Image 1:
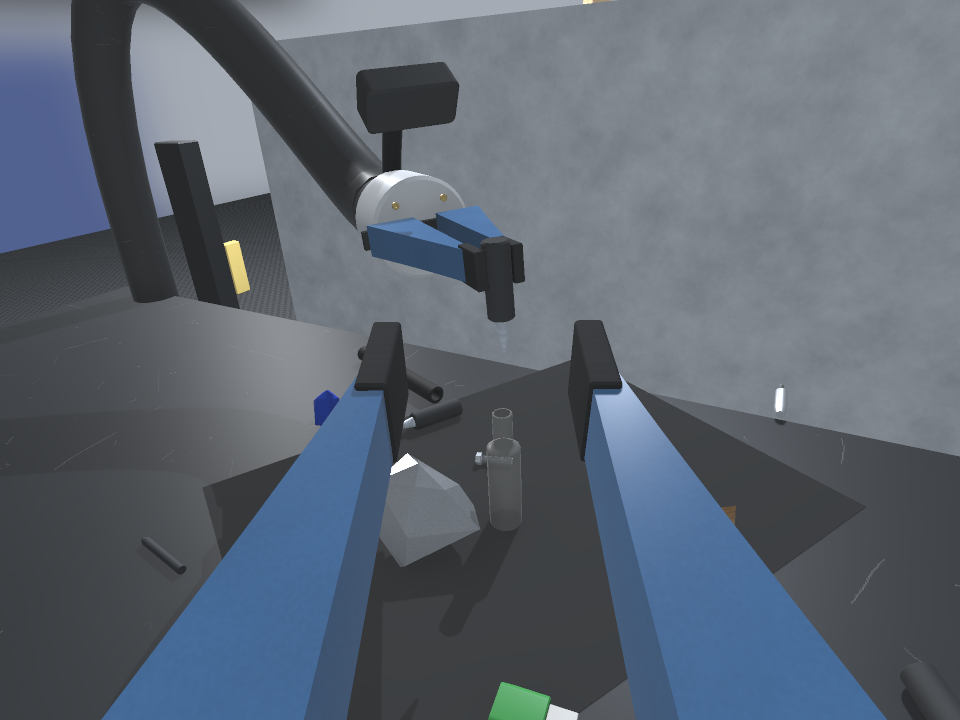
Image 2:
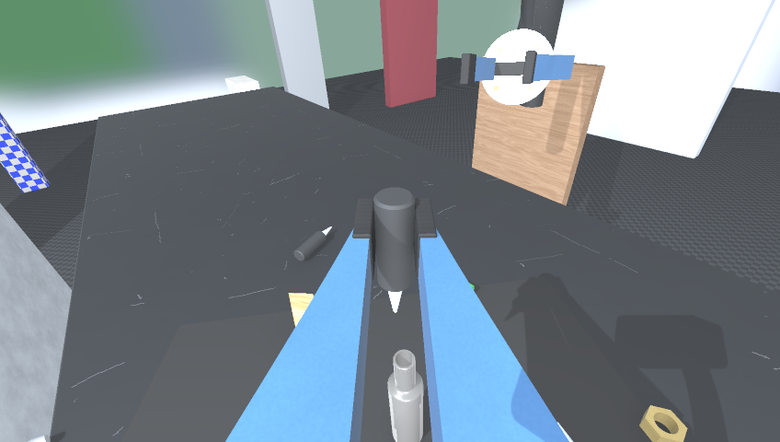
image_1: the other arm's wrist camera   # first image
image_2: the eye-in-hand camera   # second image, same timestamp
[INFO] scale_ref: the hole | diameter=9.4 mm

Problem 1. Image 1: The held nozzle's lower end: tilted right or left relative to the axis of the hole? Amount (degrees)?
Right, 3 degrees

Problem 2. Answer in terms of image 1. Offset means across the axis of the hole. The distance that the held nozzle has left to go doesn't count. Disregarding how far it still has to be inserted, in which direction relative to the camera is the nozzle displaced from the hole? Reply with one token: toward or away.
away

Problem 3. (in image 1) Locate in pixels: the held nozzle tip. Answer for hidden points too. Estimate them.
[504, 351]

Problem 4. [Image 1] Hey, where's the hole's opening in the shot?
[502, 413]

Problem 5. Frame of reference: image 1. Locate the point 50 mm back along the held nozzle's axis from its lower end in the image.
[496, 262]

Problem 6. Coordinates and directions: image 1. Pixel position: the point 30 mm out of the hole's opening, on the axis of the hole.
[500, 366]

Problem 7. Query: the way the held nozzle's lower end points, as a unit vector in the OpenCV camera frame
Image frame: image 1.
[0.10, 0.90, 0.43]

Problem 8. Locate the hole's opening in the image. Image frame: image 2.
[404, 358]

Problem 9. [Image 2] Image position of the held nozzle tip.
[395, 311]

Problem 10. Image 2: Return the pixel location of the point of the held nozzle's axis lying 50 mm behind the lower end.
[394, 223]

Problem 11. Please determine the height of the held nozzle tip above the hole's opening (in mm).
38.0 mm

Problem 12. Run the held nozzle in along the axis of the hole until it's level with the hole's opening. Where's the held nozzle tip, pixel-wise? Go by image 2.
[398, 360]

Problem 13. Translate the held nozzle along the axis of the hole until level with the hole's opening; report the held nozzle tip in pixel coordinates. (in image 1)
[506, 411]

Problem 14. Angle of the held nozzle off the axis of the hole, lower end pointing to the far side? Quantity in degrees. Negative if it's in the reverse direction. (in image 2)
2

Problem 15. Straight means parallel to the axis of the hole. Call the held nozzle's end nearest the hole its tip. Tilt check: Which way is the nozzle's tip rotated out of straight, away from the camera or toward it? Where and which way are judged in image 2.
The tip is rotated 2° away from the camera.
